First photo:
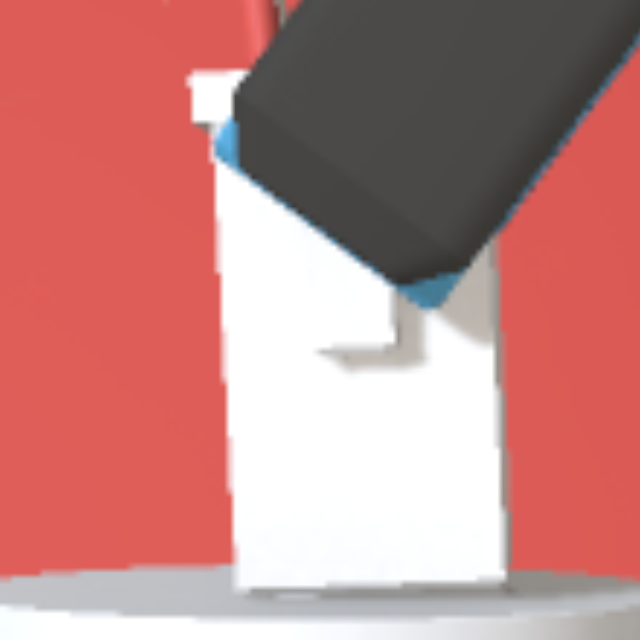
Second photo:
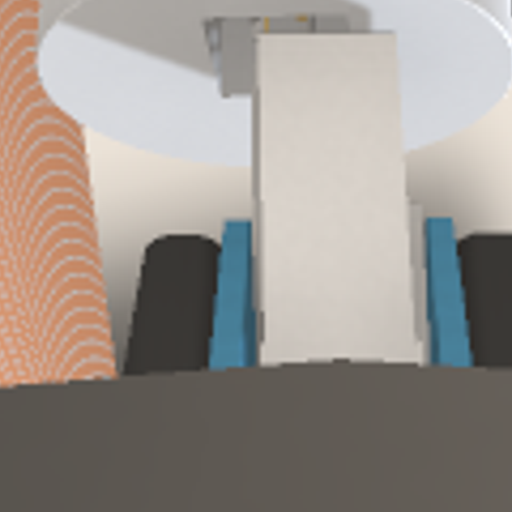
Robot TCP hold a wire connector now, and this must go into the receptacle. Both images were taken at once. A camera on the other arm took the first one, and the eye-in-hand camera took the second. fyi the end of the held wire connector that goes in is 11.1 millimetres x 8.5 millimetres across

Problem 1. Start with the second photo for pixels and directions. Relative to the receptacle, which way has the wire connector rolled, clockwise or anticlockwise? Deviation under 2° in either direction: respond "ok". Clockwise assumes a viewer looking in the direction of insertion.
clockwise
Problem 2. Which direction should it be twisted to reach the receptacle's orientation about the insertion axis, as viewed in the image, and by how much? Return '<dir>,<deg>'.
counterclockwise,7
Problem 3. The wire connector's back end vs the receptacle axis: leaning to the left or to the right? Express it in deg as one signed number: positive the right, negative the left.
2
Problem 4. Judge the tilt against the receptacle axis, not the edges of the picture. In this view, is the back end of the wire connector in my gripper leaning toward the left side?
No
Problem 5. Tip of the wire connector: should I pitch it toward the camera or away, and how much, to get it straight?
Away, 3°
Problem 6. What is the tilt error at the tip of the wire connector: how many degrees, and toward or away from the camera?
3° toward the camera
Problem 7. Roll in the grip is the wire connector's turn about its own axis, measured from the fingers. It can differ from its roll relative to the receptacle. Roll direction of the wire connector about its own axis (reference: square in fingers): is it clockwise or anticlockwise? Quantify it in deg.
clockwise, 5°
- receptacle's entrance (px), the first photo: (380, 588)
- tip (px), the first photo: (380, 581)
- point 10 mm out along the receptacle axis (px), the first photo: (380, 361)
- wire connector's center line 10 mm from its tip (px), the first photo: (368, 347)
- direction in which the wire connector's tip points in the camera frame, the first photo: [0.05, 1.00, 0.04]
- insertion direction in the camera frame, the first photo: [0.00, 1.00, 0.02]
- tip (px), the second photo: (320, 64)
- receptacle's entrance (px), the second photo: (281, 57)
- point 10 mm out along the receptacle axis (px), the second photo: (280, 203)
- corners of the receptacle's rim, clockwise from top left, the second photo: (201, 18), (348, 14), (354, 93), (221, 97)
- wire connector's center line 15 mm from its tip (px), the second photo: (329, 294)
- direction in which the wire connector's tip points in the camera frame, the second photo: [-0.03, -0.89, 0.45]
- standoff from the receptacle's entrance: 1 mm
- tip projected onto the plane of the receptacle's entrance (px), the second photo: (320, 57)
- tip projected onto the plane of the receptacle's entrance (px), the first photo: (380, 593)
